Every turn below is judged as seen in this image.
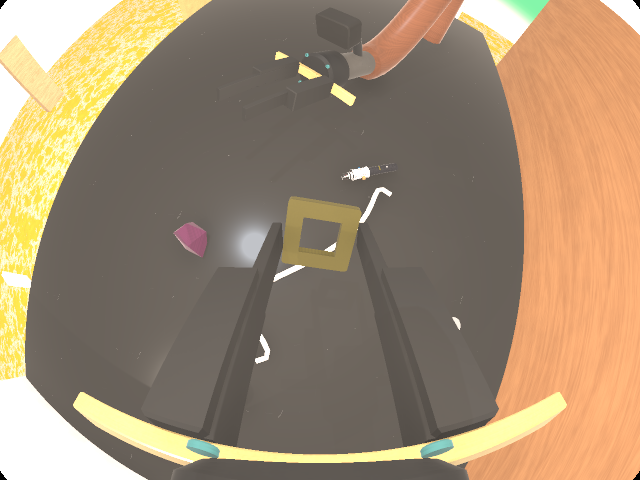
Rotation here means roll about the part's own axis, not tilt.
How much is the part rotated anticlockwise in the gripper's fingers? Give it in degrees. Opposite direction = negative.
-9.7
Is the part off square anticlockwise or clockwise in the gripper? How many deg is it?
9.7 degrees clockwise
